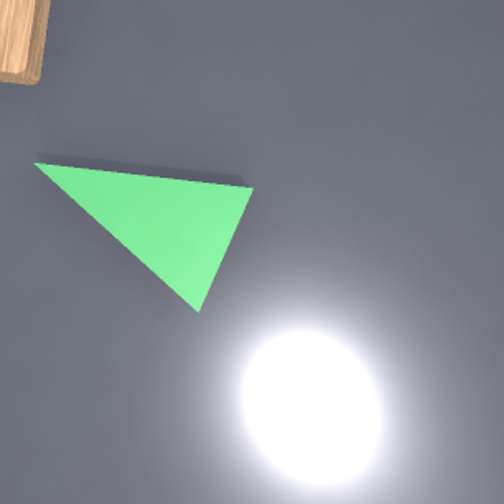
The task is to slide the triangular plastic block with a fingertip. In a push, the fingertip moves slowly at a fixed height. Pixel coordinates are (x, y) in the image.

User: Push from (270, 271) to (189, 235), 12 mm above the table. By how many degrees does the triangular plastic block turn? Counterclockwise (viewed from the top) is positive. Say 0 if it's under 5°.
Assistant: 0
